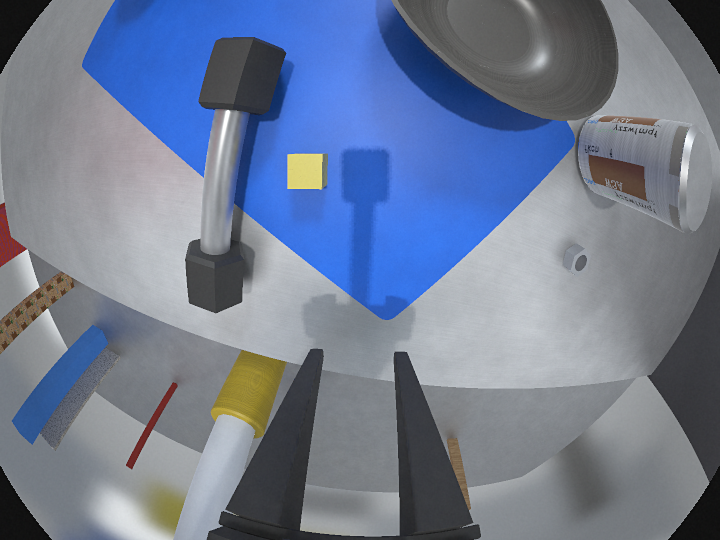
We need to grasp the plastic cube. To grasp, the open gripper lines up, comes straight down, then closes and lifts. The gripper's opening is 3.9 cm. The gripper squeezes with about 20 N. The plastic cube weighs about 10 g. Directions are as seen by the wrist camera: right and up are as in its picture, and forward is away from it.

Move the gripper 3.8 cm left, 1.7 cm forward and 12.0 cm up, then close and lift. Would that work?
Yes.
